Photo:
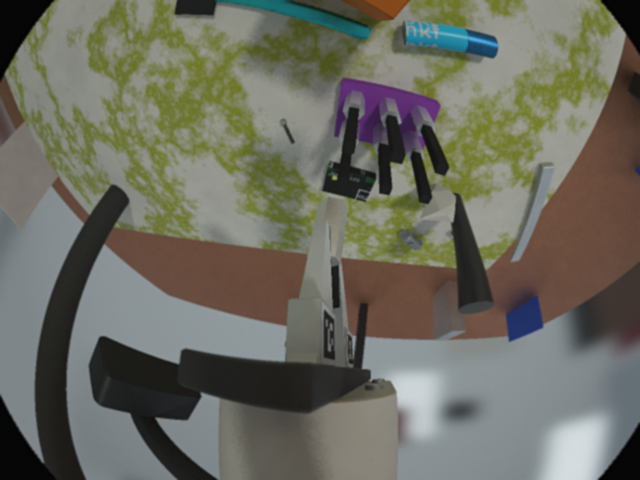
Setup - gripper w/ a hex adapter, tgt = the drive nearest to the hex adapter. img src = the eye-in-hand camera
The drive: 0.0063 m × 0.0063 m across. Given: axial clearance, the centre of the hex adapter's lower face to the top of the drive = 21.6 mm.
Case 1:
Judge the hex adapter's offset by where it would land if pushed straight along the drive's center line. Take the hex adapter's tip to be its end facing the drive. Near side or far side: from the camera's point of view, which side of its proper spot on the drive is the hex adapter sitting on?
Near side

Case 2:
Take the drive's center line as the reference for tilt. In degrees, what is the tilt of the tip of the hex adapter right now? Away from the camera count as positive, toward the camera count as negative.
-6.2°

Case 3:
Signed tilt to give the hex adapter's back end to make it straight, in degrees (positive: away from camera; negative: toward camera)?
-6.2°

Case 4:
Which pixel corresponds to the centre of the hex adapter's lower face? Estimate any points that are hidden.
(333, 205)

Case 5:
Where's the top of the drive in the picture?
(342, 182)

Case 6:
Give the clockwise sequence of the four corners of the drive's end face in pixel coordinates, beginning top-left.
(337, 176), (348, 178), (347, 187), (335, 185)

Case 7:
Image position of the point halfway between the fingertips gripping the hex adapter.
(329, 238)

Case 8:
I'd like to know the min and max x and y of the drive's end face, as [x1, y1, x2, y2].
[335, 176, 348, 187]

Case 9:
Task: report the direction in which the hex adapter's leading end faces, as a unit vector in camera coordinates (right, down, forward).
[0.15, -0.87, 0.47]

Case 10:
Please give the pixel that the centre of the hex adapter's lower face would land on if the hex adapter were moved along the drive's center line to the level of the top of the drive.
(338, 176)

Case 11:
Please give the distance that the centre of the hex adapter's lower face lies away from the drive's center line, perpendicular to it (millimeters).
4.3
